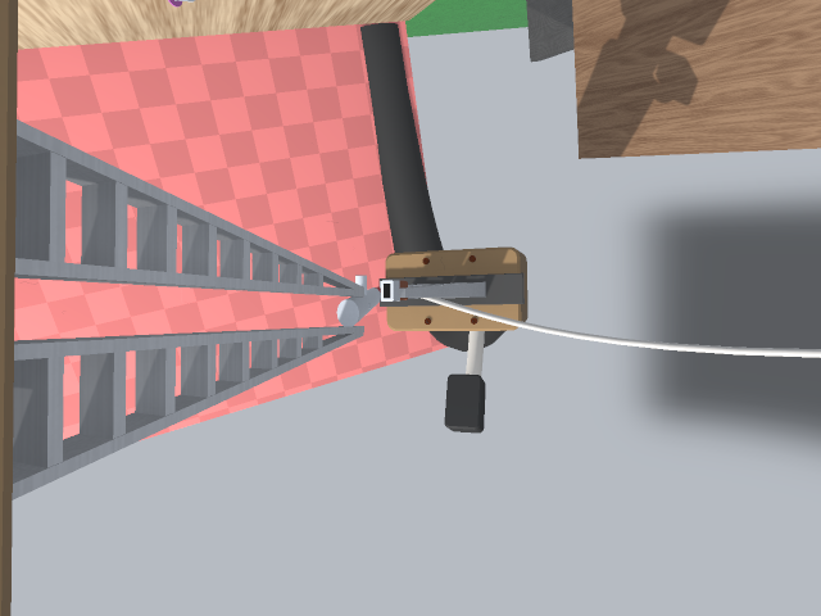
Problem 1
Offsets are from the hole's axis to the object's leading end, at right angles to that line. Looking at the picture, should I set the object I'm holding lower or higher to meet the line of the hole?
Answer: higher

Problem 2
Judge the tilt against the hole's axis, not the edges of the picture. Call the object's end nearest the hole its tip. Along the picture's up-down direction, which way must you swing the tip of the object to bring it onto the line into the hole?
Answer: Downward

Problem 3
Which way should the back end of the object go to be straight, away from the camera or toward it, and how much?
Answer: Away from the camera, 11 degrees.

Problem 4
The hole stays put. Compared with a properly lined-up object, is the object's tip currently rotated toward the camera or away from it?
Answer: The tip is rotated 11° away from the camera.

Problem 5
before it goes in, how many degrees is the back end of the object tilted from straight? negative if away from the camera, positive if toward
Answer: +11°
